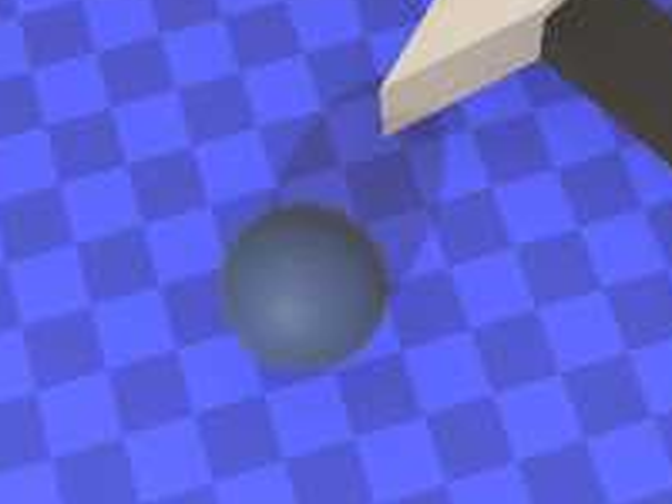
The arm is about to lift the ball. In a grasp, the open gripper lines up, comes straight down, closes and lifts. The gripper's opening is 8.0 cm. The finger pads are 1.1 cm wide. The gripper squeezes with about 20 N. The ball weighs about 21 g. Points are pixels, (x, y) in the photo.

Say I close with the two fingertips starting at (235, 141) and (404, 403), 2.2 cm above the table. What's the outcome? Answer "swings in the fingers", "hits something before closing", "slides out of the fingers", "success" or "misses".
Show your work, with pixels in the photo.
Way in: clear.
The fingers overlap it by 1.9 cm from their tips.
Width at the pads: 3.9 cm
Once gripped, the pads press on it about 10° from head-on.
Weight: about 21 g
Center of mass: (304, 286), 0.5 cm horizontally from the middle of where it's gripped
The pads can hold that.
Answer: success
